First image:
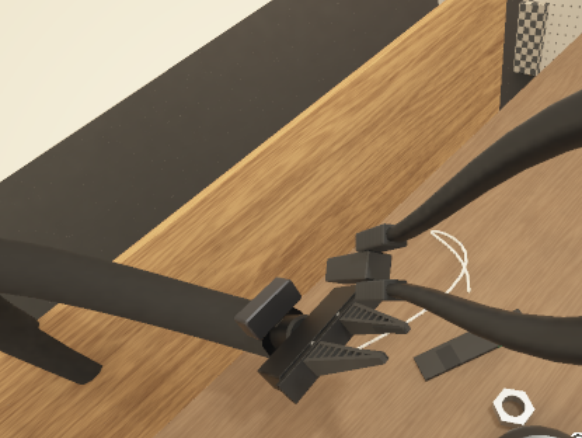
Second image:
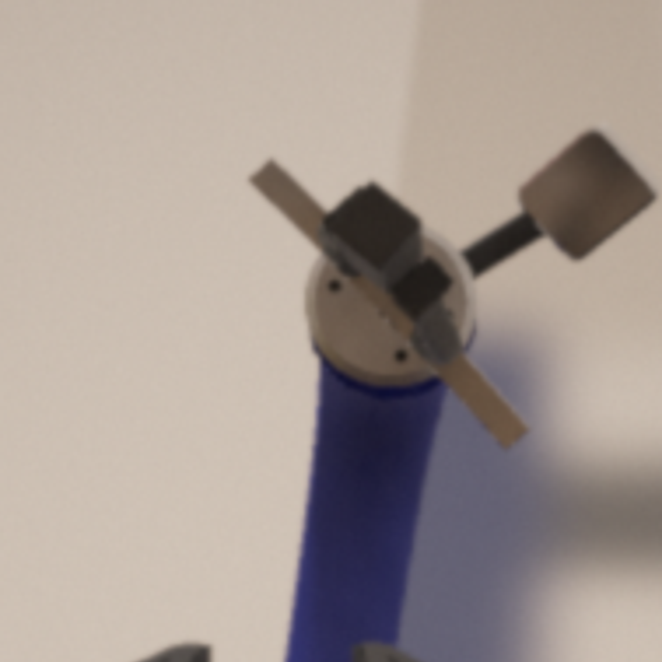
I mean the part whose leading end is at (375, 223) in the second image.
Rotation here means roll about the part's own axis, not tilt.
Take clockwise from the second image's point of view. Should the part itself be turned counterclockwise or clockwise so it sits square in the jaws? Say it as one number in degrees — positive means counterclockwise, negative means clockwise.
-6.0
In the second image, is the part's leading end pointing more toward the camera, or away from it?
Toward
